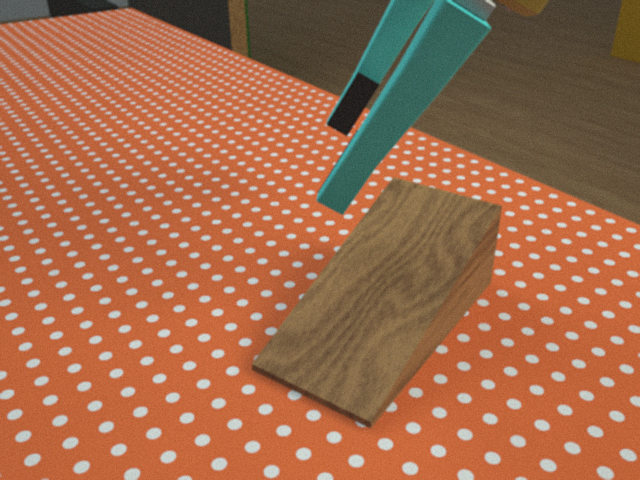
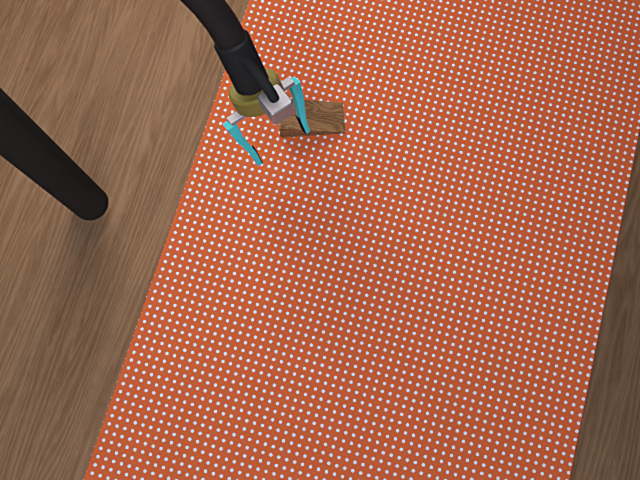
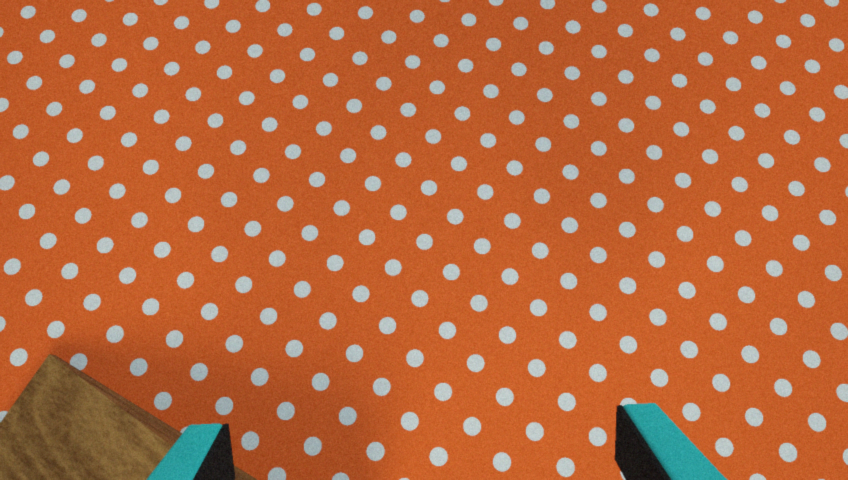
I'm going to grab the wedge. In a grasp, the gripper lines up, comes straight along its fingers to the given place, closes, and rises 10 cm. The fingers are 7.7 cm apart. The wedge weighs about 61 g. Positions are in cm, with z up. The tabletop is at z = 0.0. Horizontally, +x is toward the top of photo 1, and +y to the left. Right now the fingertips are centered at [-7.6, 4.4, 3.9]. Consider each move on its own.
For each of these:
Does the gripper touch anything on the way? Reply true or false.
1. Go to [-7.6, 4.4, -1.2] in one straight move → true
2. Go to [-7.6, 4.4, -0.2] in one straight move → true
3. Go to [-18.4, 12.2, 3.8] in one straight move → false
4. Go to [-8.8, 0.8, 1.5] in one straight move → true
